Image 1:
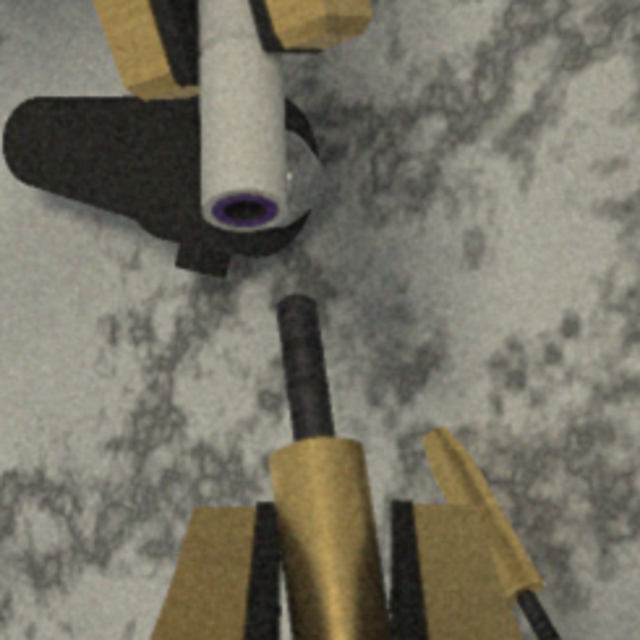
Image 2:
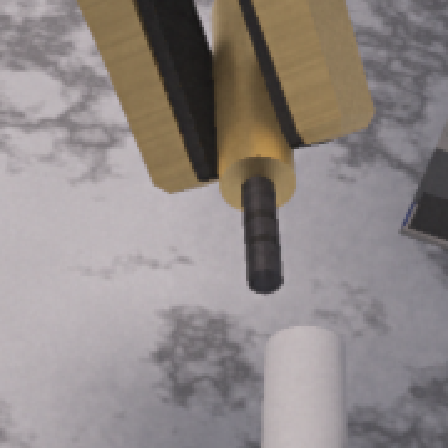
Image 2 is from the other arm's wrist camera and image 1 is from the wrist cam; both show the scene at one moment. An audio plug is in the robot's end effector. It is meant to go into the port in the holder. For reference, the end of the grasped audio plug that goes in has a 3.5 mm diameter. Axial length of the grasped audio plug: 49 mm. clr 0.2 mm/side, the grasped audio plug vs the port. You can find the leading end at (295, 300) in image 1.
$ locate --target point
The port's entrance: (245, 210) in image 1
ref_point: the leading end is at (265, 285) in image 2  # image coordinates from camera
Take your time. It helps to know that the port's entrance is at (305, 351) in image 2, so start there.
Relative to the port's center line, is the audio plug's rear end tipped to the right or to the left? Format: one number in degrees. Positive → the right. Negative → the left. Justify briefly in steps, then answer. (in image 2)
Leading end at (265, 285)
30 mm back along its center line: (250, 83)
If it were straight, that would be at (271, 73)
The difference has a component of 21.9 px to the left
At about 9.24 px/mm, that's 21.9 / 9.24 = 2.4 mm
Its rear end leans asin(2.4 / 30) = 5° that way, so its leading end points to the right
Answer: -5

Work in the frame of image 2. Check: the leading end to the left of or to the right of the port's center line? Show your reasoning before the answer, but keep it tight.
Leading end at (265, 285), port at (305, 351)
Gap along the axis ≈ 9.0 mm
Pushed straight in, it lands at (263, 360)
Its miss has a component of 41.9 px to the left
Scale that way ≈ 10.9 px/mm
Offset = 41.9 / 10.9 = 3.8 mm
Answer: left

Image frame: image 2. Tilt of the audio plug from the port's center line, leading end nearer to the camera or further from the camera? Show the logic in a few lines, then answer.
Leading end at (265, 285)
30 mm back along its center line: (250, 83)
If it were straight, that would be at (271, 73)
The difference has a component of 9.8 px further from the camera
At about 7.0 px/mm, that's 9.8 / 7.0 = 1.4 mm
Its rear end leans asin(1.4 / 30) = 3° that way, so its leading end points nearer to the camera
Answer: nearer

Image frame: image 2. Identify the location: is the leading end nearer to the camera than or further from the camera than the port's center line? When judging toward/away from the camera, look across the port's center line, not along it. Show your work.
Image 2: leading end at (265, 285), port at (305, 351)
Image 1: leading end at (295, 300), port at (245, 210)
Let g be the gap along the axis, d the offset away from image 2's camera, and s the offset to the right in image 2
s ≈ -3.8 mm
In image 2 it looks 6.2 mm out along the axis: 0.79 g - 0.61 d - 0.01 s = 6.2
In image 1 it looks 7.5 mm out along the axis: 0.88 g + 0.41 d + 0.26 s = 7.5
Solving: g = 9.0 mm, d = 1.5 mm
Answer: further
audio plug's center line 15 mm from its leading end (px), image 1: (318, 466)
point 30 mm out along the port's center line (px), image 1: (253, 542)
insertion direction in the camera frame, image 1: [-0.04, -0.94, 0.34]
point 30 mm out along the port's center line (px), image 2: (307, 122)
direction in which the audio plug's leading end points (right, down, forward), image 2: [0.07, 0.77, -0.64]
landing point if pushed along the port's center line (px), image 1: (292, 205)
